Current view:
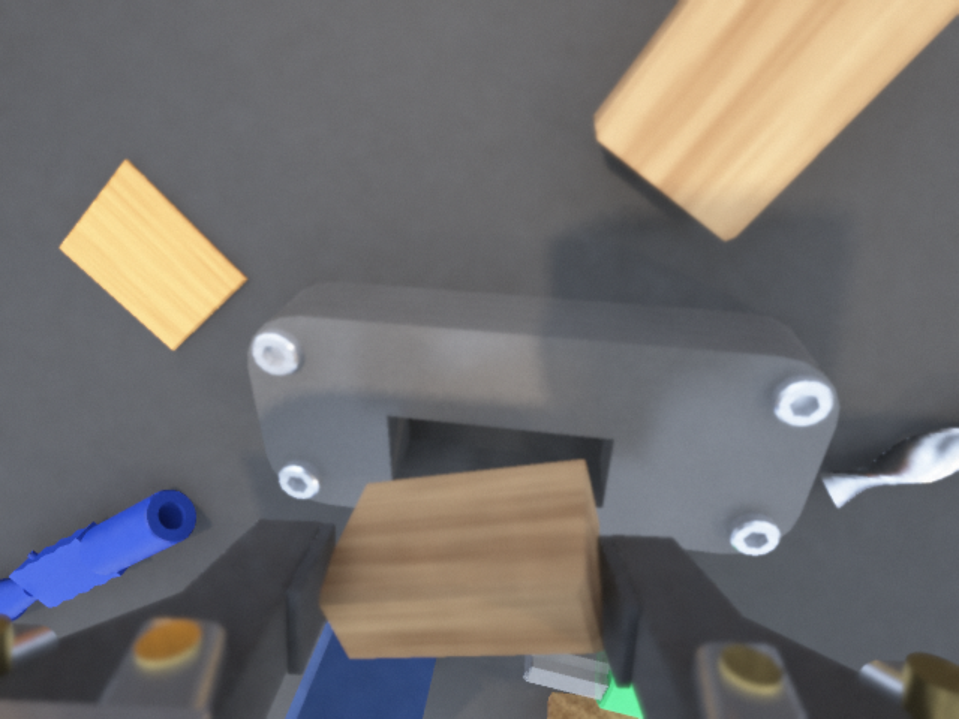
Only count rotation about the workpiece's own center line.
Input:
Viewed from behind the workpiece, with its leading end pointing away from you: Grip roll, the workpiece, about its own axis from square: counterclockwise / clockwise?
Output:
counterclockwise
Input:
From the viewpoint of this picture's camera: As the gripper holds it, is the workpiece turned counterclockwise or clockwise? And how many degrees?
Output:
counterclockwise, 17.9°
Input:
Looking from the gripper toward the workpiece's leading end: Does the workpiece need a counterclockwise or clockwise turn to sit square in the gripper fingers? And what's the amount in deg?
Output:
clockwise, 17.9°
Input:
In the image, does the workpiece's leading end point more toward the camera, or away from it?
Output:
away
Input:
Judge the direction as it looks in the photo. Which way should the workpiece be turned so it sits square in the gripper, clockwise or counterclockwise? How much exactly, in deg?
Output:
clockwise, 17.9°
